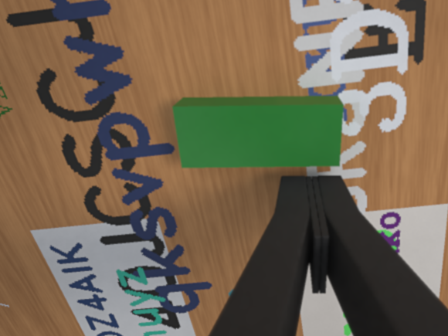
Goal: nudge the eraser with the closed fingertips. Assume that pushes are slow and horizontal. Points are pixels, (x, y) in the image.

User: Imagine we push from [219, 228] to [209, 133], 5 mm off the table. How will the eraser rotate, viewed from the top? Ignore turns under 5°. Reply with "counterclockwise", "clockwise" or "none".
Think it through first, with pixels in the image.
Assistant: In the image, it goes mostly up.
The center of mass is at [260, 131].
The push's line passes left of the center of mass.
Pushing up, left of the center of mass, turns it clockwise.
Answer: clockwise
